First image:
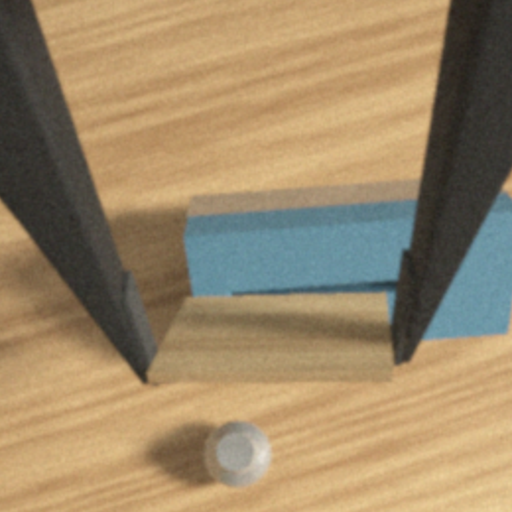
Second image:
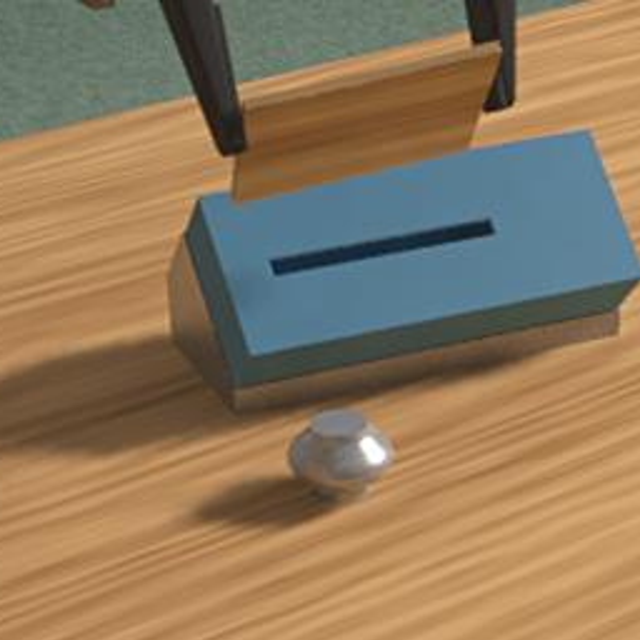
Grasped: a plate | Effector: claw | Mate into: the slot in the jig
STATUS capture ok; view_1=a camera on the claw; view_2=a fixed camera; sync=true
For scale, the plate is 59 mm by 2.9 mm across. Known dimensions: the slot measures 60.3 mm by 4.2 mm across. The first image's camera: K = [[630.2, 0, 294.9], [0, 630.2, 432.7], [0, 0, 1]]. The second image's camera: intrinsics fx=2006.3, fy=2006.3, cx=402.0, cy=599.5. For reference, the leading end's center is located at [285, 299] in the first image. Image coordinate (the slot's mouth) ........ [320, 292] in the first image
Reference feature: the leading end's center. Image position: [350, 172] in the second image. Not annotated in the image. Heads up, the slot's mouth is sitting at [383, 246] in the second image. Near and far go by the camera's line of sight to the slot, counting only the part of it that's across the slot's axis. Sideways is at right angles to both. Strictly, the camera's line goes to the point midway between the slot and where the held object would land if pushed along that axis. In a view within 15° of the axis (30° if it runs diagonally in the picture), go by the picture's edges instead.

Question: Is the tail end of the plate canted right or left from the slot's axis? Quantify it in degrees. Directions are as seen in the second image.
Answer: Left, 6 deg
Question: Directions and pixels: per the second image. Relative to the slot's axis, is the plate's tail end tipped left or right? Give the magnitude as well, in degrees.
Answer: Left, 6 deg
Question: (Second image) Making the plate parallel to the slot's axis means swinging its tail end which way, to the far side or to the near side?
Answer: Far side
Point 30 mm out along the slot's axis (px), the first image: [329, 332]
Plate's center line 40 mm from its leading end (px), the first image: [270, 367]
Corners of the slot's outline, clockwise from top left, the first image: [229, 293], [409, 279], [408, 291], [231, 305]
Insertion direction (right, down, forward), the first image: [-0.07, -0.58, 0.81]
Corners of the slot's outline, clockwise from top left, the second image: [268, 260], [489, 219], [494, 234], [274, 275]
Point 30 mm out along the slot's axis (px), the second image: [416, 188]
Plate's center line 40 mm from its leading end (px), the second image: [370, 87]
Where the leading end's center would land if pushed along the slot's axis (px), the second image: [326, 221]
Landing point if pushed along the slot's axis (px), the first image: [281, 268]
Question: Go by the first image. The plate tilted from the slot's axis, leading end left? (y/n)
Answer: No
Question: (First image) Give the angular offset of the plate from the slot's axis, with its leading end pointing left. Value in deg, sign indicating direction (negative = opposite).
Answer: -8
